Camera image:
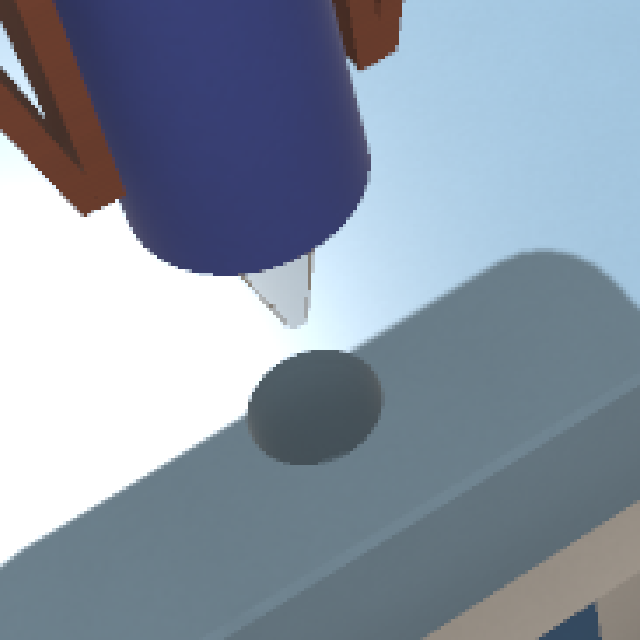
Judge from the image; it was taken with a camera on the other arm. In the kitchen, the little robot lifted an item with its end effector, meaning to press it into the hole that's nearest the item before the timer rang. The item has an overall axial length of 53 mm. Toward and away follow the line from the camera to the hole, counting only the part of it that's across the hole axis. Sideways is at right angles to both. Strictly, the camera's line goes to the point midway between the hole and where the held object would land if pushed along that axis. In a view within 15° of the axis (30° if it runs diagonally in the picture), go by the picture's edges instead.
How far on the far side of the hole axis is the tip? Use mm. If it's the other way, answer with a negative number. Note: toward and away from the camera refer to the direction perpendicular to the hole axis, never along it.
2.7

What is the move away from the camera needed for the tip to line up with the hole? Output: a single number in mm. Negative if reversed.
-2.7

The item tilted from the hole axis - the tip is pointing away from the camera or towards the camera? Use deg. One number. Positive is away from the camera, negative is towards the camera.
0
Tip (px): (295, 317)
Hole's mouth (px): (314, 405)
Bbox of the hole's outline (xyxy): [246, 349, 382, 465]
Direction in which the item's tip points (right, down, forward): [0.04, 0.67, 0.74]
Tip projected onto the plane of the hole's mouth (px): (314, 377)
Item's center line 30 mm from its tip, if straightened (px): (208, 54)
